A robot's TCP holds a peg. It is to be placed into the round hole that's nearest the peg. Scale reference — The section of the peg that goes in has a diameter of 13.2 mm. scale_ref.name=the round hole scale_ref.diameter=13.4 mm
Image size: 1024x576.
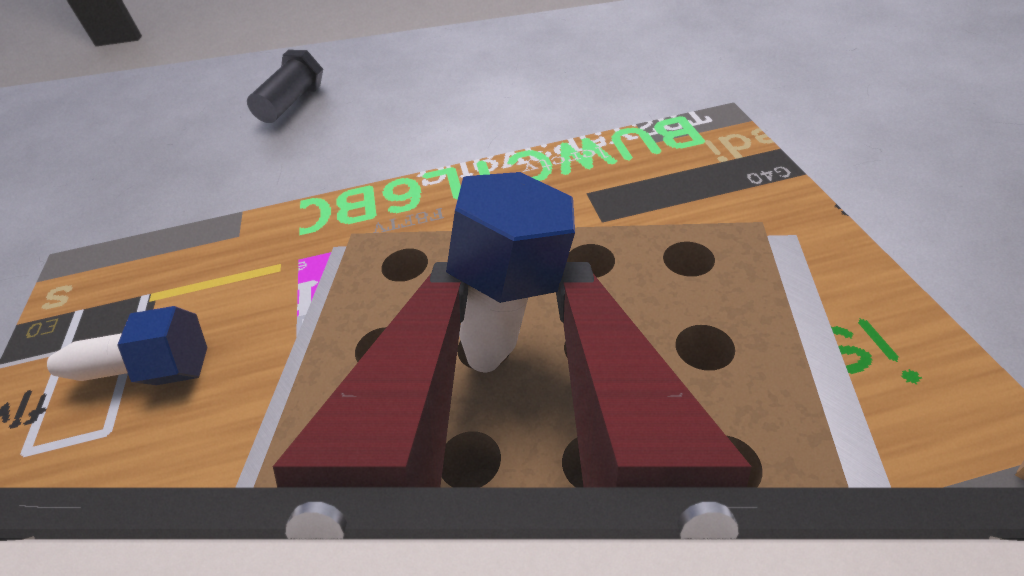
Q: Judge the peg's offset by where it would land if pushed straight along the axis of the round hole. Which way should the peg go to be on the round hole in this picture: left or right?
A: right

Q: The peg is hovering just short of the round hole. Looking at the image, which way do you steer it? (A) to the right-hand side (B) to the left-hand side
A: A

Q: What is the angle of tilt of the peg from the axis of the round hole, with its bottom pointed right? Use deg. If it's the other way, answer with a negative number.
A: -17.6

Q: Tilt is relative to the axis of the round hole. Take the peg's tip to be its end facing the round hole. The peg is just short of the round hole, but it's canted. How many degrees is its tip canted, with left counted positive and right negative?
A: +17.6°

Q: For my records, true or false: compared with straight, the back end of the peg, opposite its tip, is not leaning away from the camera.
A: False

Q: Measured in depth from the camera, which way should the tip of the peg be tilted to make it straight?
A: Away from the camera

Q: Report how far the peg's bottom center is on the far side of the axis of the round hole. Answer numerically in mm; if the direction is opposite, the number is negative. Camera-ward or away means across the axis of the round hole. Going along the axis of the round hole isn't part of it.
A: -5

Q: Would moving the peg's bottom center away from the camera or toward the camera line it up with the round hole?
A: Away

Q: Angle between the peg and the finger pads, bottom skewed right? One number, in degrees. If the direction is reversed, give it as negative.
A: -10.4

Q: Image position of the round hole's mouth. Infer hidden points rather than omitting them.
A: x=484, y=347

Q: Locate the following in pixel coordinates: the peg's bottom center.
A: x=483, y=360

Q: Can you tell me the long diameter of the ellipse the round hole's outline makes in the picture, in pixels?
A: 55 px

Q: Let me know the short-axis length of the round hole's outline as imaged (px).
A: 43 px

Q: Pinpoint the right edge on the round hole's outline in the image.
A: x=510, y=341

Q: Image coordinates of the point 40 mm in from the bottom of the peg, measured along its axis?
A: x=514, y=217

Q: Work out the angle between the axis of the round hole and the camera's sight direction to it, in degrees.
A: 38.5°

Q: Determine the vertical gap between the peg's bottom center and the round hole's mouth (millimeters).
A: 2 mm

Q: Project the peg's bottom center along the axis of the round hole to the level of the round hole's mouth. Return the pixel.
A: x=484, y=366

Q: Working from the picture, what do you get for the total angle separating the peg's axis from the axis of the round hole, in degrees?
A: 18.2°

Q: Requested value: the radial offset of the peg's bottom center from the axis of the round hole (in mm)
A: 6 mm
